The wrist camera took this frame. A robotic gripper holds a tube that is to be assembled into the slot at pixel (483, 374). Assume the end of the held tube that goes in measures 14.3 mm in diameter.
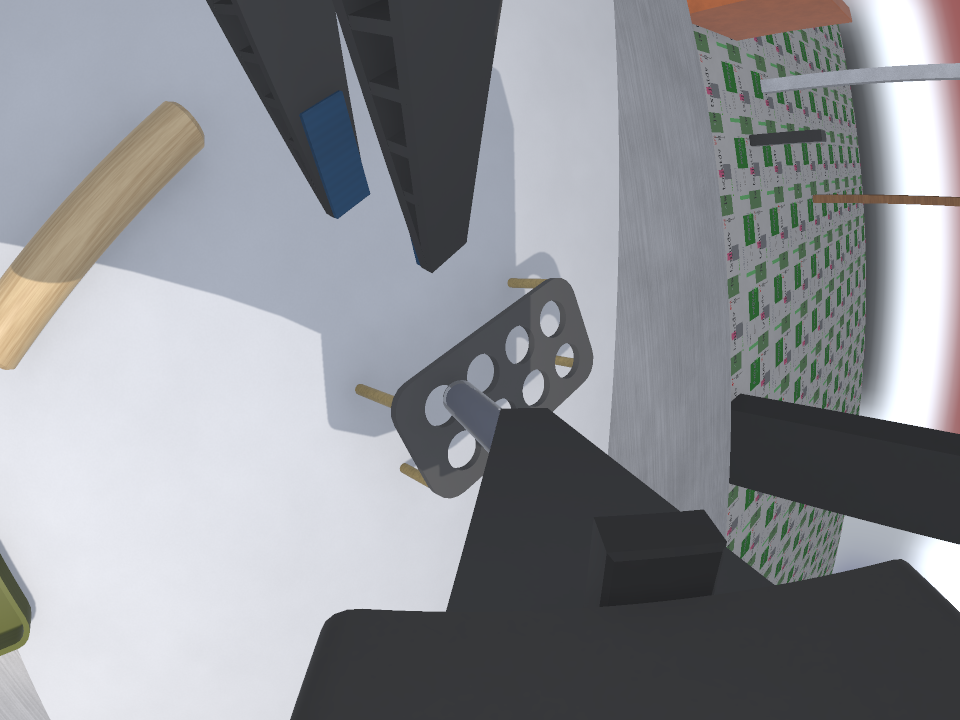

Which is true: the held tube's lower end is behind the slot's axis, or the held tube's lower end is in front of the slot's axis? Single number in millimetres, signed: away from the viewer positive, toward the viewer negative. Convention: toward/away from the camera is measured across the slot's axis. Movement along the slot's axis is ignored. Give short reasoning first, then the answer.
Tip at [458, 396], slot at [483, 374]
Gap along the axis ≈ 4.1 mm
Pushed straight in, it lands at [452, 394]
Its miss has a component of 24.7 px toward the viewer
Scale that way ≈ 1.89 px/mm
Offset = 24.7 / 1.89 = 13.1 mm
Final answer: -13.1

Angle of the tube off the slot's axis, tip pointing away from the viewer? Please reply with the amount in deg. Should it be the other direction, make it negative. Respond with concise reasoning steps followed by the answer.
Tip at [458, 396]
30 mm back along its center line: [488, 423]
If it were straight, that would be at [509, 411]
The difference has a component of 14.2 px toward the viewer
At about 2.07 px/mm, that's 14.2 / 2.07 = 6.9 mm
Its back end leans asin(6.9 / 30) = 13° that way, so its tip points away from the viewer
Final answer: 13

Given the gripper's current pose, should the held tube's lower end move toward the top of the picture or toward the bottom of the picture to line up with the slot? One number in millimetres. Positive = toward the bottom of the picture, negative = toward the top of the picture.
-11.3

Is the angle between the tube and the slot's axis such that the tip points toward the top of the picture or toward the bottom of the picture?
Up

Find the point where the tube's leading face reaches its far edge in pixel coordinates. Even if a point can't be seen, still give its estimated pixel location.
[472, 400]

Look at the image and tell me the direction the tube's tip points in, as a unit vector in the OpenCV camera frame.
[-0.38, -0.25, 0.89]

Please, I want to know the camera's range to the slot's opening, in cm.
22.7 cm
